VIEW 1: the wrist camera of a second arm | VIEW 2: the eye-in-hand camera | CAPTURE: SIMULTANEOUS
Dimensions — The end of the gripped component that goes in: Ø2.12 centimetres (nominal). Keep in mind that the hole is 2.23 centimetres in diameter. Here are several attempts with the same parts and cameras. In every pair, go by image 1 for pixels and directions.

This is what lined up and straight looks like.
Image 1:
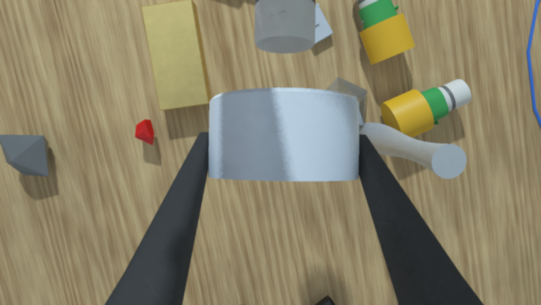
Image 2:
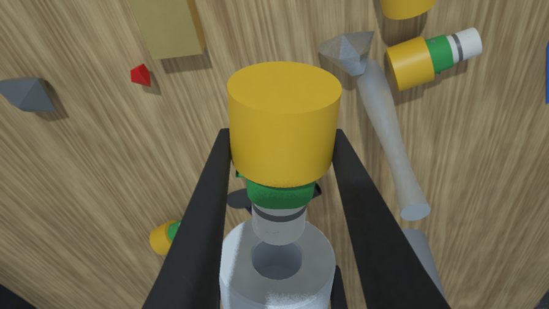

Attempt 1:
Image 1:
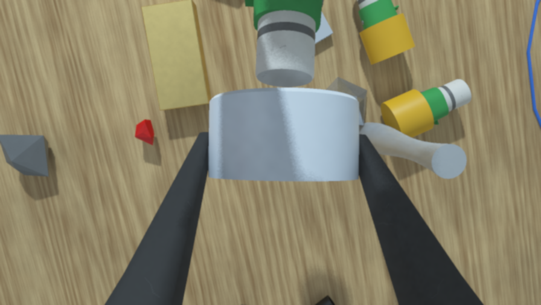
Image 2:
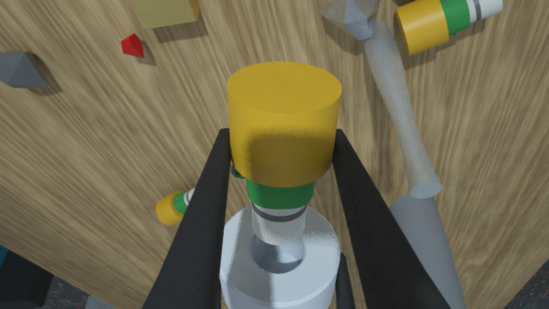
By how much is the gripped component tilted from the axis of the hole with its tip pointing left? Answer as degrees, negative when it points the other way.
2
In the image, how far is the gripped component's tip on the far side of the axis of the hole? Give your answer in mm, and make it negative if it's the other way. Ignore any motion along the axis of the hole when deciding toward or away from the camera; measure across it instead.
4.5
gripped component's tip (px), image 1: (284, 78)
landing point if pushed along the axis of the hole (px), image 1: (284, 102)

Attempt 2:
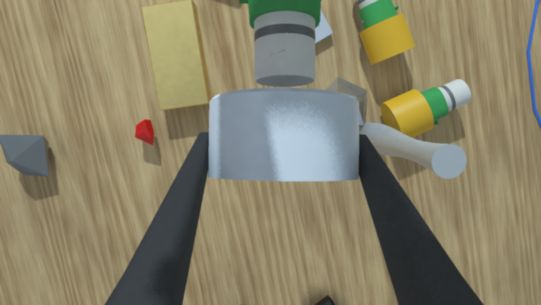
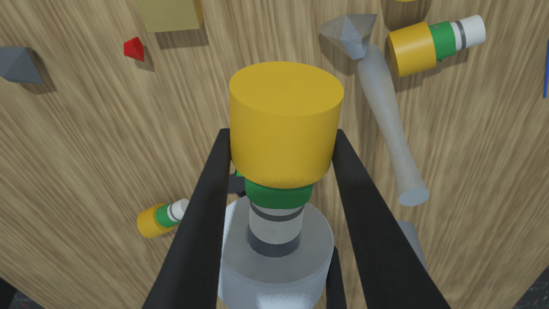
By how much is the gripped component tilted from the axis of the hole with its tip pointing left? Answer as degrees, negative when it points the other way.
-1
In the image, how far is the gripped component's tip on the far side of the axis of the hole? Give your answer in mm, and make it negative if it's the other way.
-0.4
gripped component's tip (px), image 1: (284, 81)
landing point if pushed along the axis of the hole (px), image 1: (284, 100)

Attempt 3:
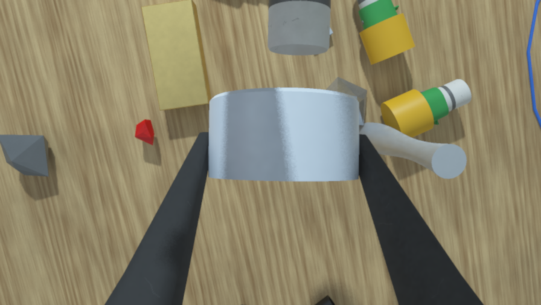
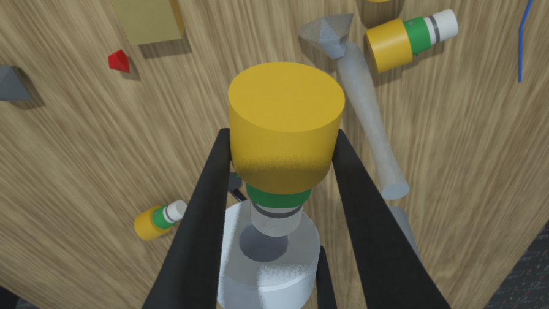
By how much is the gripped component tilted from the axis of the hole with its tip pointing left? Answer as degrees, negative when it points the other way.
1
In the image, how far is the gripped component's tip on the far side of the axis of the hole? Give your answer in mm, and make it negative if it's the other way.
-1.2
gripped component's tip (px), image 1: (298, 50)
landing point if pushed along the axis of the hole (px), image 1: (297, 100)
